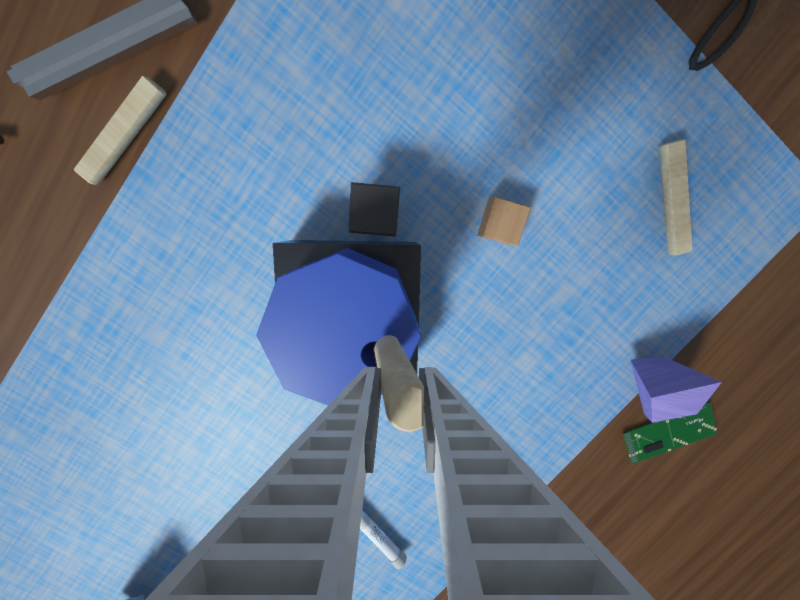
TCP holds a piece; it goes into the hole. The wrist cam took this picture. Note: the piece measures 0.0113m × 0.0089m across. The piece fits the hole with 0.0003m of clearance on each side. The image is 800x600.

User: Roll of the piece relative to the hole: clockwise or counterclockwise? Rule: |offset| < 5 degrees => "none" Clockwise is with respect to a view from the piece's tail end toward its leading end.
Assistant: none

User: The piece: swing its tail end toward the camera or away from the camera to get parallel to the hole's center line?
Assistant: Away

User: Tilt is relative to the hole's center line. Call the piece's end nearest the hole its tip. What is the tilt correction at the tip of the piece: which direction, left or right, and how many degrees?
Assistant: Right, 4°

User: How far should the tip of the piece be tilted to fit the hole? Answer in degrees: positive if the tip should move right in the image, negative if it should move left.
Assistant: +4°

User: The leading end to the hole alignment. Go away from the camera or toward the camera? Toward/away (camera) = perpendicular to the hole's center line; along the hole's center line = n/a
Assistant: Away

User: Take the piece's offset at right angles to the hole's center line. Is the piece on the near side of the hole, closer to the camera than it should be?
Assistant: Yes
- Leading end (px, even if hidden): (388, 349)
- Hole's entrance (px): (375, 355)
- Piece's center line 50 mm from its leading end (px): (403, 390)
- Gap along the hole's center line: 5 mm
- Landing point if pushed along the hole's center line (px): (388, 345)
